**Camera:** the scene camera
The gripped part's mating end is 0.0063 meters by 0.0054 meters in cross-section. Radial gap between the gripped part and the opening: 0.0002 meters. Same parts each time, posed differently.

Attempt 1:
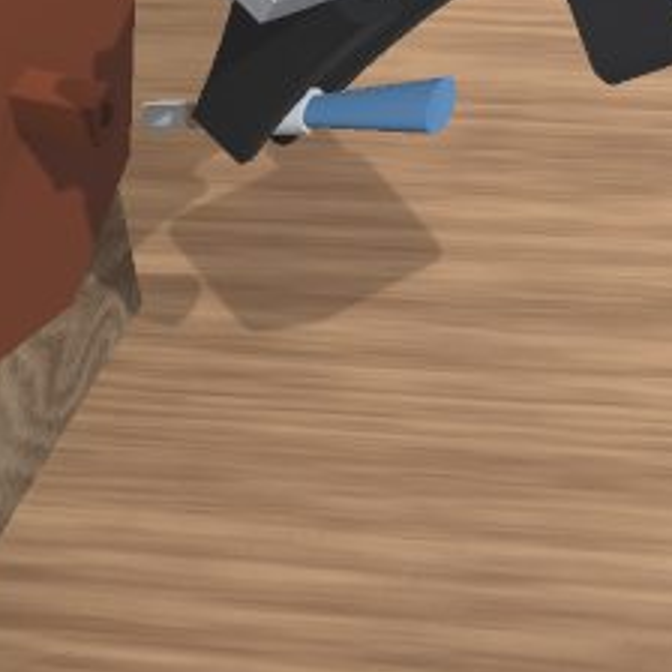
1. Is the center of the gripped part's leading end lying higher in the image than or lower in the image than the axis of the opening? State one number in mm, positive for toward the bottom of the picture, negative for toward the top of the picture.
-1.4

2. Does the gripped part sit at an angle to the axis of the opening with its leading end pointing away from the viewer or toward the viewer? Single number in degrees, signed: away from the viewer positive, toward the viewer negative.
11

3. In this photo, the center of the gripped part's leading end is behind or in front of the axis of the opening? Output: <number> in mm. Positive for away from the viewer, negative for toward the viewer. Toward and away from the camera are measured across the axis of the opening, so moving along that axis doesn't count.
-1.4
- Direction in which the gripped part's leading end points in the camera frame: [-0.87, 0.09, 0.49]

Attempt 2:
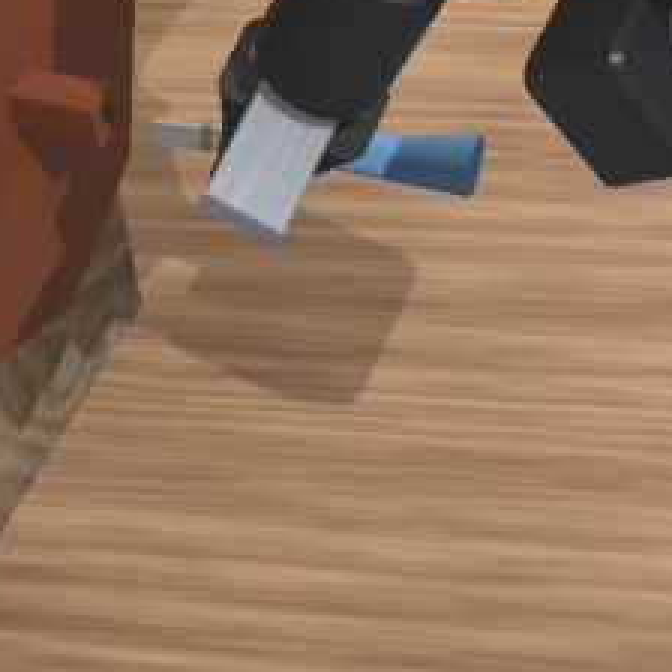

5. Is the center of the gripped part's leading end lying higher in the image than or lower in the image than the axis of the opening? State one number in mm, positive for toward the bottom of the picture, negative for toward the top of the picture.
1.2

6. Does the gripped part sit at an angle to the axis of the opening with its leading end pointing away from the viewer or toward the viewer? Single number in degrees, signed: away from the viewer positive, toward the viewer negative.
-3

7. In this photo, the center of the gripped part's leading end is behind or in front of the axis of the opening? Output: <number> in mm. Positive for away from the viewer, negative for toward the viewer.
0.9
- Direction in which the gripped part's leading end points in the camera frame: [-0.95, -0.06, 0.30]

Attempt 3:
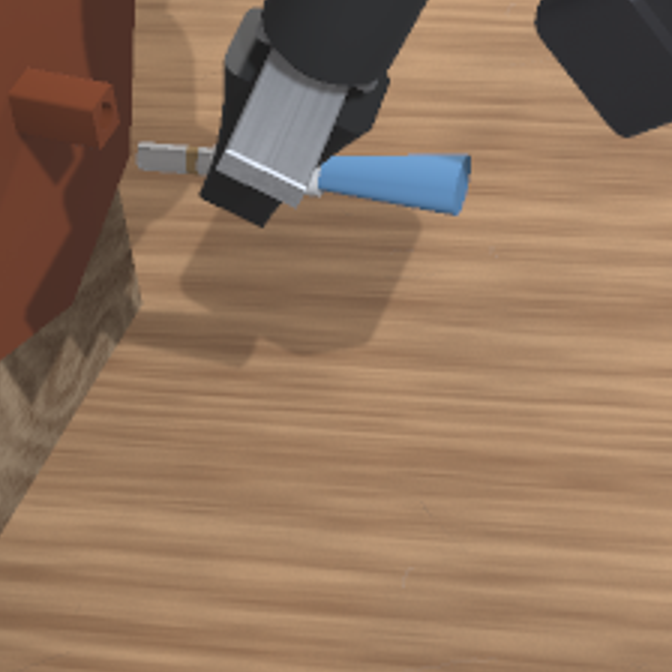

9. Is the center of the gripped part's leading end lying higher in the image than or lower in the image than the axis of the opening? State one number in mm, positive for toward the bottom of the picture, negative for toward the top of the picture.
6.7

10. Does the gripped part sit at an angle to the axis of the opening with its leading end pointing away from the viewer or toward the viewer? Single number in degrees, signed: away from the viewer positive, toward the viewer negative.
-4

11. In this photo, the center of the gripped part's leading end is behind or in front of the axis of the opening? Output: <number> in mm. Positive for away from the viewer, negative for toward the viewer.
-0.6
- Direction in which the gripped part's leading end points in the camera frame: [-0.96, -0.04, 0.28]

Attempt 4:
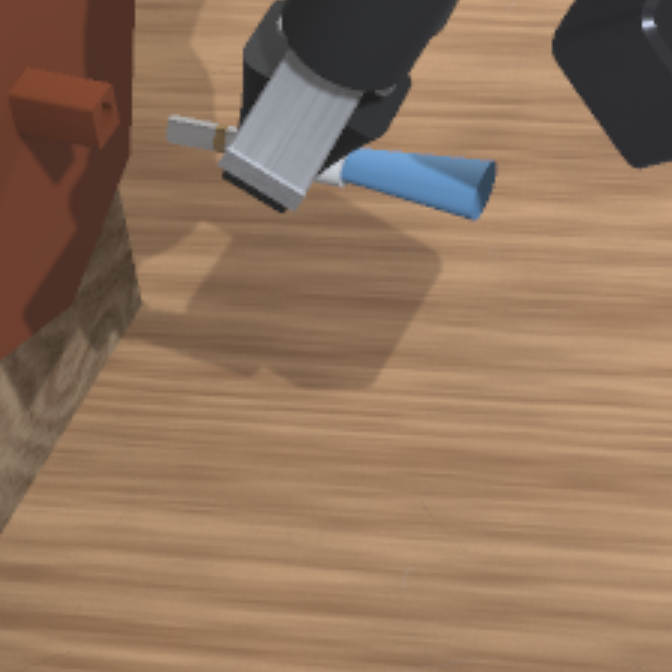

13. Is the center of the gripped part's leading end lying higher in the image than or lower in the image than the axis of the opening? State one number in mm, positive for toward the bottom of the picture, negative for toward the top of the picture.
0.0

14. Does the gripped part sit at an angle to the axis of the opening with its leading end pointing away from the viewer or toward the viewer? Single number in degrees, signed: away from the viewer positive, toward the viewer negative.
0

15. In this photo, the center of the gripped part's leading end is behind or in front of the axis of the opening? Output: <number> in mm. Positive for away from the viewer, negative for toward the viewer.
0.0
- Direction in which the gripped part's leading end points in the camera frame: [-0.92, -0.13, 0.36]
